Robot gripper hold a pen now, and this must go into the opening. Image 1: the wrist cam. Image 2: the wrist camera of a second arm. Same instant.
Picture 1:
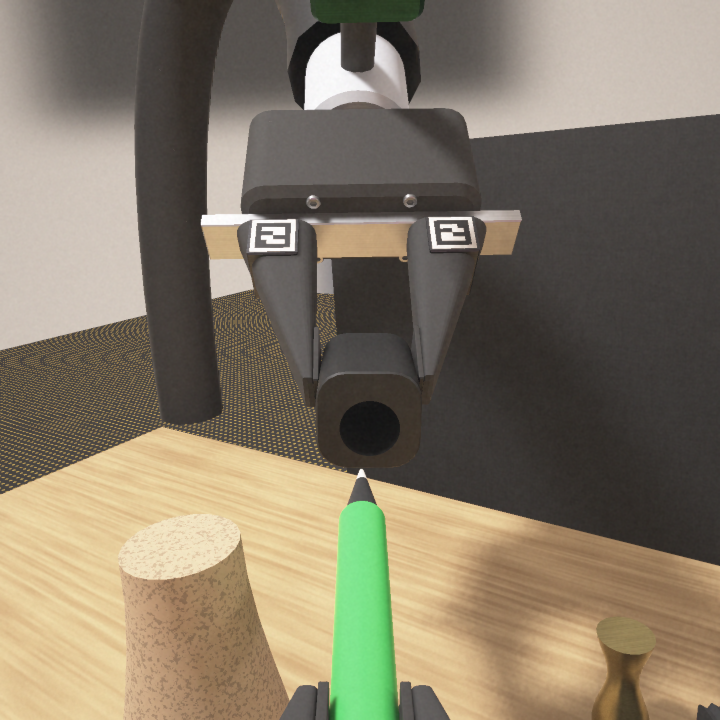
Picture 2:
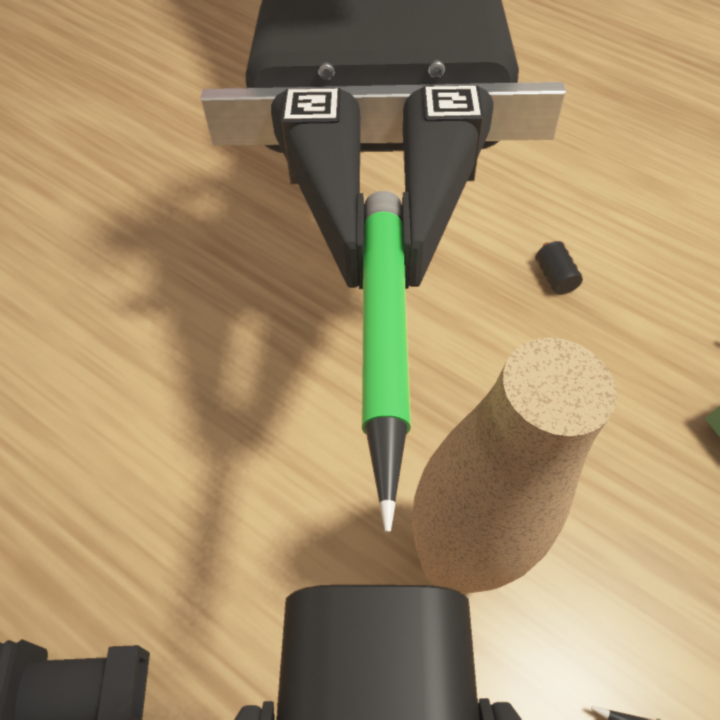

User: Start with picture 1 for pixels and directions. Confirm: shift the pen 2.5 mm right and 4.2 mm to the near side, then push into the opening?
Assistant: Yes. It's already straight, so go ahead.
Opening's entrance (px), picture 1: [369, 428]
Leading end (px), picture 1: [361, 471]
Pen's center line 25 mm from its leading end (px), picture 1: [362, 527]
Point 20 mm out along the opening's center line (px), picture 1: [371, 463]
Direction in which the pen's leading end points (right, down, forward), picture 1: [0.00, -0.33, 0.94]
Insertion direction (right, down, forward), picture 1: [0.00, -0.33, 0.94]
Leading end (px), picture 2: [387, 531]
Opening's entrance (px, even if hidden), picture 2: [375, 613]
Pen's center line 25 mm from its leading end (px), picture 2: [386, 418]
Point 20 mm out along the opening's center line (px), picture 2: [375, 503]
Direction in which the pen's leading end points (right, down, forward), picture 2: [-0.01, 0.81, -0.59]
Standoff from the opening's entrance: 16.1 mm
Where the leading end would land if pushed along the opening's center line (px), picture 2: [388, 620]
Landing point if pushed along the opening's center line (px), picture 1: [361, 442]
